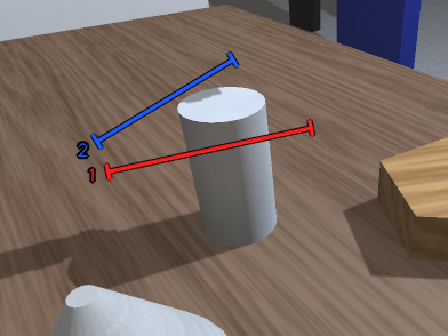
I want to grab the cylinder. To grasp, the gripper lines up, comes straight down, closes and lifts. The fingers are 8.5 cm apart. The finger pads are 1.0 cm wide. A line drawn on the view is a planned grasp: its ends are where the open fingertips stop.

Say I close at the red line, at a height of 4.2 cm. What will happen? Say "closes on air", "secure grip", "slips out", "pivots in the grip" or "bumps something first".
secure grip
